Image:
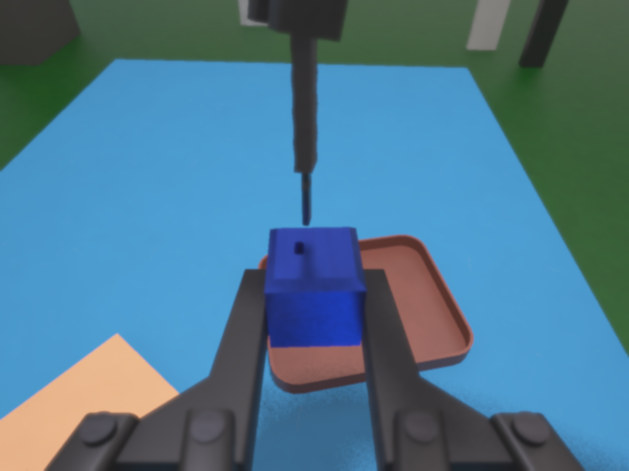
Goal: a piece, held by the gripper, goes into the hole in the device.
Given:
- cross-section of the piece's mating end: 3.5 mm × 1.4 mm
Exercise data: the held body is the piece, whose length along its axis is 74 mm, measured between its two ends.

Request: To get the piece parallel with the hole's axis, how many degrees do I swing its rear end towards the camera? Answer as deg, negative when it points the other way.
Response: 7
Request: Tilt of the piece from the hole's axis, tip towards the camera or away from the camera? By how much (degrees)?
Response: 7° towards
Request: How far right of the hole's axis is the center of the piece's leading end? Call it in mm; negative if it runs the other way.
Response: 1.6
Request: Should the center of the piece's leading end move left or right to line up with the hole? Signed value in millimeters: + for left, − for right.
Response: 1.6
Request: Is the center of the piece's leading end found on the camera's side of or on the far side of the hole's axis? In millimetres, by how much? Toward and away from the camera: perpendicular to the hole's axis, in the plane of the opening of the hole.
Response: 3.5 mm to the far side
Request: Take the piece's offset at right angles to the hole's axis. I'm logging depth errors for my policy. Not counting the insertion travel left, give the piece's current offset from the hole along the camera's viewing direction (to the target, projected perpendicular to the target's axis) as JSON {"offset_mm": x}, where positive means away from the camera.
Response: {"offset_mm": 3.5}
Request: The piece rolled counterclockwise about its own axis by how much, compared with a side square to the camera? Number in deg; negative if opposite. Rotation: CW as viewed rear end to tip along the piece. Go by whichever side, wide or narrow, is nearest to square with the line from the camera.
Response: -10
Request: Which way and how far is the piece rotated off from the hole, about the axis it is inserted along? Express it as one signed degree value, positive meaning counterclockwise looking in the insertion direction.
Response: -11°
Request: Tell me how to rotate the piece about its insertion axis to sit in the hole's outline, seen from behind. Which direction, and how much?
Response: Counterclockwise, 11 degrees
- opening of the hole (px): (299, 247)
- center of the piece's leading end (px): (306, 221)
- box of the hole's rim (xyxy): [294, 241, 304, 254]
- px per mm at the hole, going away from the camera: 3.3
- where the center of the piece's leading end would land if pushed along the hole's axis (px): (307, 236)
